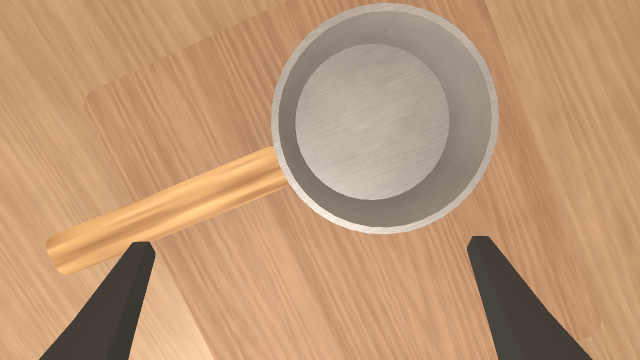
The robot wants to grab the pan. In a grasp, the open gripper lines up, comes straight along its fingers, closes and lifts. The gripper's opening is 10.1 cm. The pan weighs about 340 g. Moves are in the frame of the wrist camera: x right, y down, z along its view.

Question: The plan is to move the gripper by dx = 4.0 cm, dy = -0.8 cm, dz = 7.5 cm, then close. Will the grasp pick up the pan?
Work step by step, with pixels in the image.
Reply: Open fingertips: (293, 206) and (491, 203)
Their height above the table: 3.9 cm
Way in: clear.
The fingers overlap it by 0.9 cm from their tips.
They meet a corner or a slope.
That's too steep for friction to hold.
Answer: No
